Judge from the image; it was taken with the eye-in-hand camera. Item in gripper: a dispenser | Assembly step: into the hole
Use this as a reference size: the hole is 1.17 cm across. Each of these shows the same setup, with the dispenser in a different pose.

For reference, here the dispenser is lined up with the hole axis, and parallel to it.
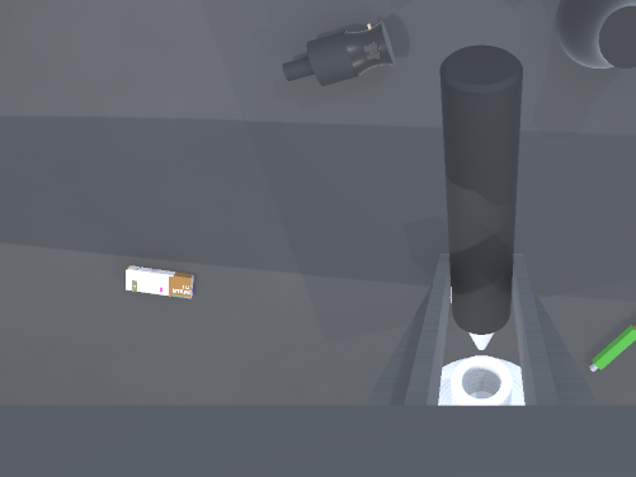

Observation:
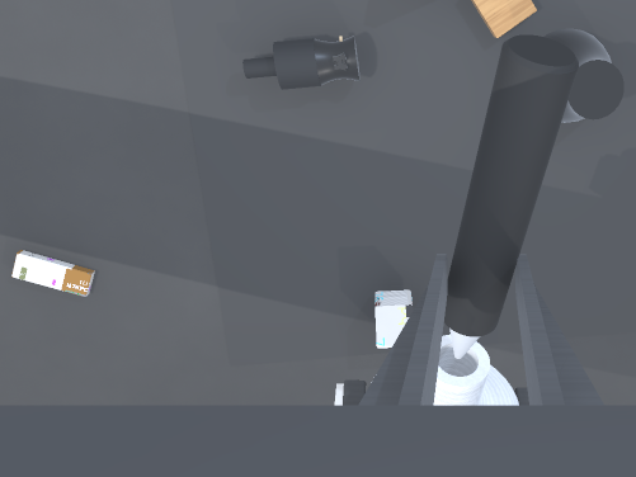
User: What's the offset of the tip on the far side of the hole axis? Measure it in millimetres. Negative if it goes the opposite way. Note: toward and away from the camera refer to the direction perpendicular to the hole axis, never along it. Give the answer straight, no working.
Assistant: -0.1

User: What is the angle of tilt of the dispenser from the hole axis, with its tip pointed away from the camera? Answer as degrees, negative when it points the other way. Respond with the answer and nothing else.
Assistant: 0

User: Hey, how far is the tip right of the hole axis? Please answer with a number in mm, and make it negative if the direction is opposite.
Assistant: -0.1

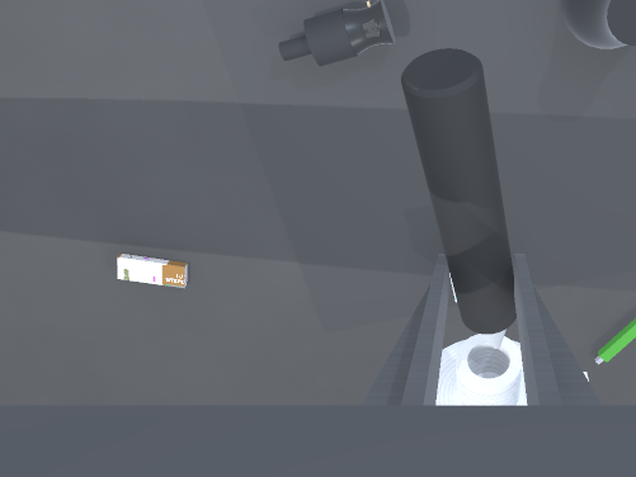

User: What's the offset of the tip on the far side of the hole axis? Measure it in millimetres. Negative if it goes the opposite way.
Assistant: 4.1

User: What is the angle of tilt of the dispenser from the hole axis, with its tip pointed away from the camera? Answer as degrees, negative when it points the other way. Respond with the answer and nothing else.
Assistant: 1

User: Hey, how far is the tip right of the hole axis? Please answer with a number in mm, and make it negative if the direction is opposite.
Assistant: 2.1

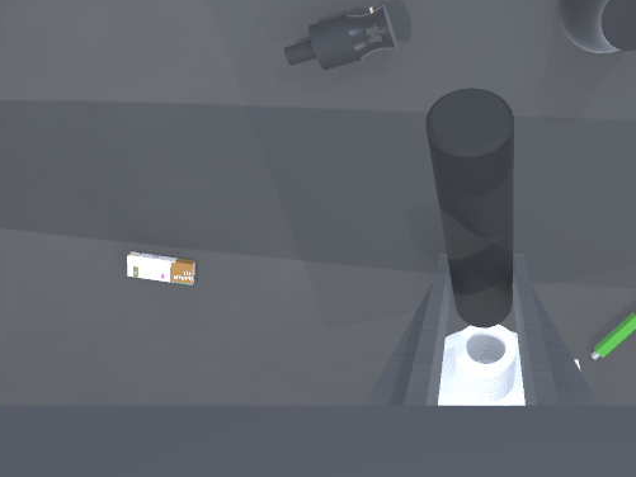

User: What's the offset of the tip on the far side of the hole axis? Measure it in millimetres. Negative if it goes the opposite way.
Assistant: -0.2

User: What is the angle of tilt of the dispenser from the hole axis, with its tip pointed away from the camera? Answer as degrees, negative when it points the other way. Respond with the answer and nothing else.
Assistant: 13

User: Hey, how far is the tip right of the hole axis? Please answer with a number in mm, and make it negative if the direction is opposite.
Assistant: -0.1

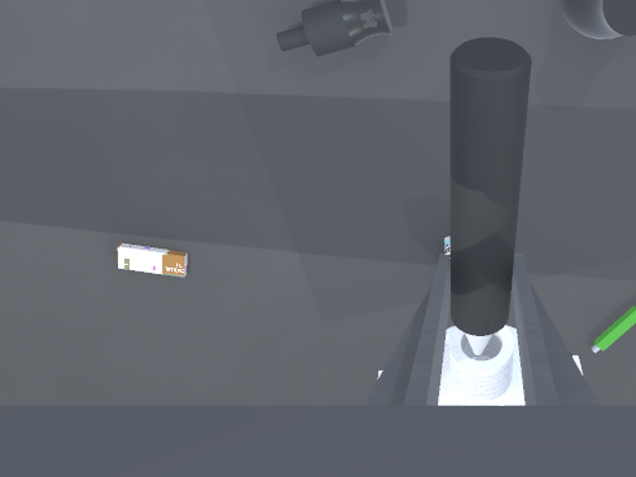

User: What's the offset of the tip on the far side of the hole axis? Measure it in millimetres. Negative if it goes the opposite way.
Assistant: -3.8

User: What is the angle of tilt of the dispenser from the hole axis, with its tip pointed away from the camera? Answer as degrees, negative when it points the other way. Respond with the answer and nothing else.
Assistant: -4

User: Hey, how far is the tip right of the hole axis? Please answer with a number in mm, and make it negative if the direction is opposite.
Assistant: -1.0

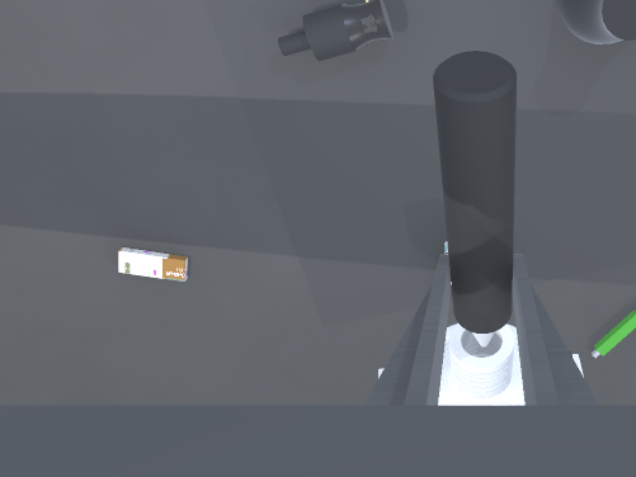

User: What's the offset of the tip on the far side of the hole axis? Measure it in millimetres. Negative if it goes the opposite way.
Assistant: -1.9

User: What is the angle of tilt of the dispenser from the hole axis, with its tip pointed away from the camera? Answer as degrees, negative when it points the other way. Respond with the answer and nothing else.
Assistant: 2

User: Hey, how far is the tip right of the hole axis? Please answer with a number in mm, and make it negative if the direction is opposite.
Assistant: 0.6

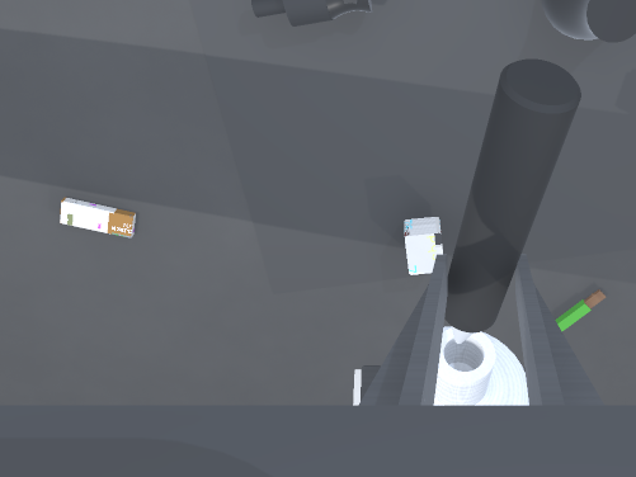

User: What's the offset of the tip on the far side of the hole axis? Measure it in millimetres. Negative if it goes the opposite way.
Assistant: -0.6

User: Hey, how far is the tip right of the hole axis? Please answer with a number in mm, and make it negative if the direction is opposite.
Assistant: -2.1

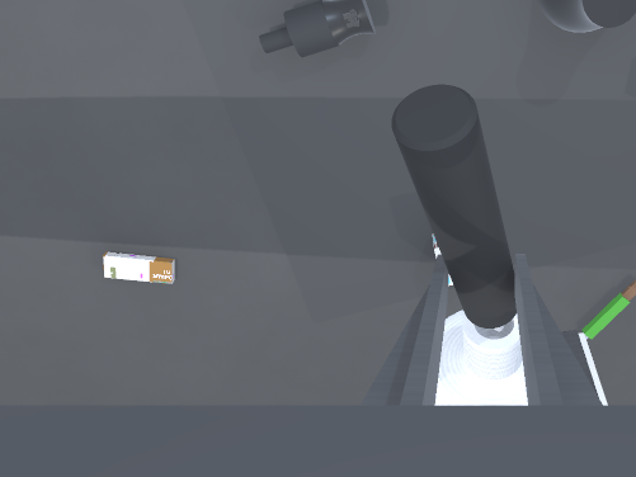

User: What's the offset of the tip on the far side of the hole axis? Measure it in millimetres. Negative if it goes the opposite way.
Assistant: -4.0

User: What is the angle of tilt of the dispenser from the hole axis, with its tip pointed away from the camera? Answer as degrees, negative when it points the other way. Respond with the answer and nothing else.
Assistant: 11

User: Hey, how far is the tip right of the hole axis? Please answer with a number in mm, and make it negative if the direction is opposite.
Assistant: 1.5
